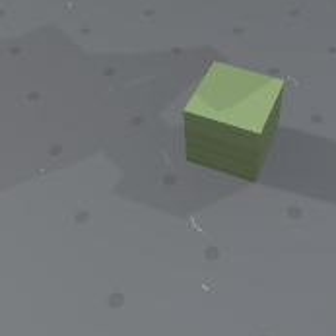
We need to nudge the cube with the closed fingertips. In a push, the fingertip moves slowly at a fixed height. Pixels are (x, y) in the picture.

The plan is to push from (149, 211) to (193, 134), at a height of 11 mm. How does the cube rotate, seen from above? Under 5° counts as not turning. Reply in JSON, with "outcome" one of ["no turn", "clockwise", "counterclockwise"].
{"outcome": "clockwise"}
